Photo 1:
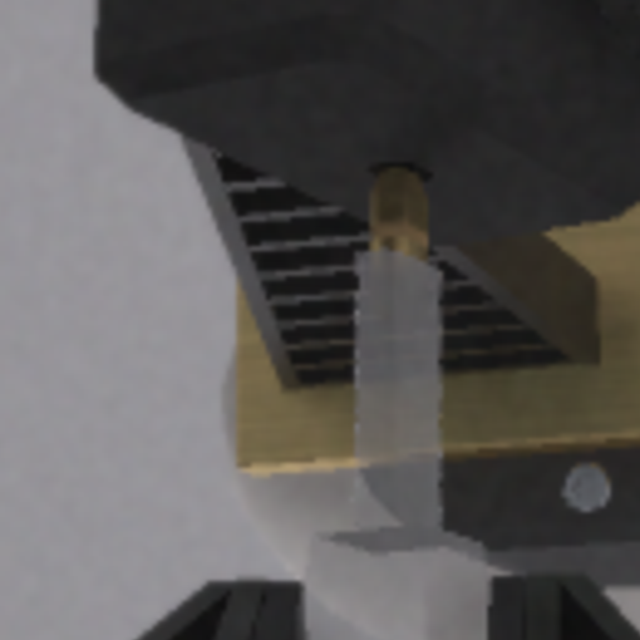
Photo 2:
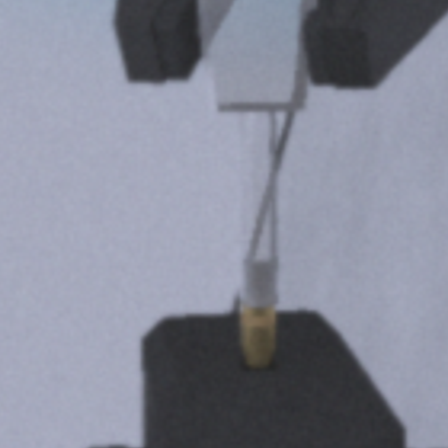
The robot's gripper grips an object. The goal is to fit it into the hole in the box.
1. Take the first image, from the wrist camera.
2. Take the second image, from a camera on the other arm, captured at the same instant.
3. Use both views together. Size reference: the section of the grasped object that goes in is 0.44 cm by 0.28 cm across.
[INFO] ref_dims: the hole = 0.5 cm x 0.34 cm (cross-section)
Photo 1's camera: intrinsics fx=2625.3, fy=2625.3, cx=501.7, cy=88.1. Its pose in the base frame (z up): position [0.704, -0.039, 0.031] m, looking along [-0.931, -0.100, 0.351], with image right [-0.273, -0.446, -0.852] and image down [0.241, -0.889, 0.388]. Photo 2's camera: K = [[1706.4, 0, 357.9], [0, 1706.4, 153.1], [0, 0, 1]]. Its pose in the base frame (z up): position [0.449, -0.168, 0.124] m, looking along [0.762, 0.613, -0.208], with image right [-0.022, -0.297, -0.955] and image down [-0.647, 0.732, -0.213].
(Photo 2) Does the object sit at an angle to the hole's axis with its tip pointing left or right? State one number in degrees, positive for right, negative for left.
0

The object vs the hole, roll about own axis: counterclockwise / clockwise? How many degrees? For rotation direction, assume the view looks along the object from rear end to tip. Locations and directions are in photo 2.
Hard to tell from this view: probably between 25 deg clockwise and 6 deg counterclockwise. A closer look or another angle would help.

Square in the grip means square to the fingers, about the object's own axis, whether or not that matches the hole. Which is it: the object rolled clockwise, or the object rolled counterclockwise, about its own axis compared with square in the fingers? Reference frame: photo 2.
Counterclockwise

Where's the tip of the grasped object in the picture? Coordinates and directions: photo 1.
[399, 174]

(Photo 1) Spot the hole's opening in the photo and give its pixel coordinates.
[401, 172]

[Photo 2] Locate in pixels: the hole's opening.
[258, 364]

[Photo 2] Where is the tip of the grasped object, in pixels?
[258, 362]

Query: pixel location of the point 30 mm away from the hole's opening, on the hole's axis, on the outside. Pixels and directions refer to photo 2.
[255, 28]

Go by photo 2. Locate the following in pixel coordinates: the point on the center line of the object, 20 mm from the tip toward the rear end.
[256, 140]

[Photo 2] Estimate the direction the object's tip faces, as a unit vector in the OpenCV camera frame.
[0.00, 0.99, 0.13]

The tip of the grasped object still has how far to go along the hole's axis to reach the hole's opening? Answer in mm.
0.2 mm

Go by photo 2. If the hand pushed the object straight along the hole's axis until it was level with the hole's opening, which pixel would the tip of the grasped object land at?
[258, 364]

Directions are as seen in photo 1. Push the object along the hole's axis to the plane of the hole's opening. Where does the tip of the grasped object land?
[399, 172]
